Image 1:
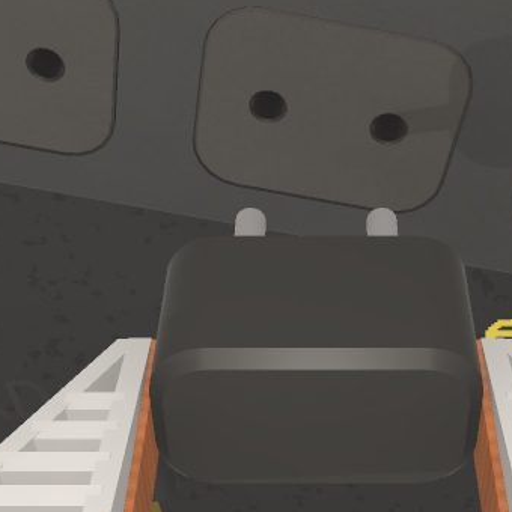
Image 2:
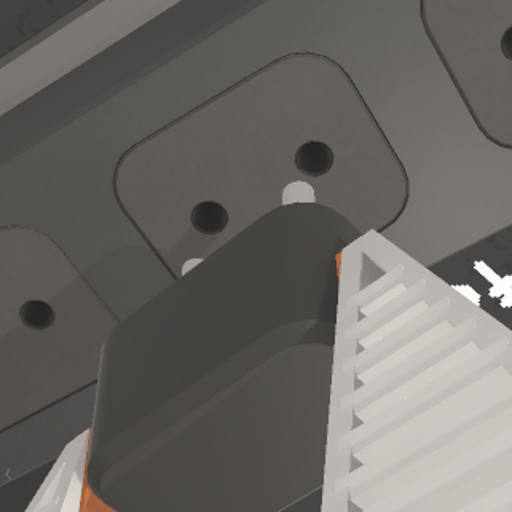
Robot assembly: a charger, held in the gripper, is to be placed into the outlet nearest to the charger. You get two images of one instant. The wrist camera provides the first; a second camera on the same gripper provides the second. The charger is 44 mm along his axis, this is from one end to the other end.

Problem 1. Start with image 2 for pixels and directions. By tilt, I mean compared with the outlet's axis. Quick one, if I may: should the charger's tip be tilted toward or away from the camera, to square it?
Away
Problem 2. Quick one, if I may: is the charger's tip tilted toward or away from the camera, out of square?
Toward
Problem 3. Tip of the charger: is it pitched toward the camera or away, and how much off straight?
Toward, 7°
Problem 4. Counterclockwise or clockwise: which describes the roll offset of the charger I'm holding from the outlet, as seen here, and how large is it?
Counterclockwise, 10°.
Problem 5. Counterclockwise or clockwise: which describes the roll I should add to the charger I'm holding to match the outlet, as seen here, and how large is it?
Clockwise, 10°.
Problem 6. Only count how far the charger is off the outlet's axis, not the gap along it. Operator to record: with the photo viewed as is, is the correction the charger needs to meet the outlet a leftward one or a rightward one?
Rightward
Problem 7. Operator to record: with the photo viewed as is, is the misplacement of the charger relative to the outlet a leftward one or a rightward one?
Leftward
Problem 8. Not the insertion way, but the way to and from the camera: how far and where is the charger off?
3.2 mm too close to the camera
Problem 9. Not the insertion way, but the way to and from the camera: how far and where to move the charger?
3.2 mm farther from the camera
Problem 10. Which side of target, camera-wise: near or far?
Near.
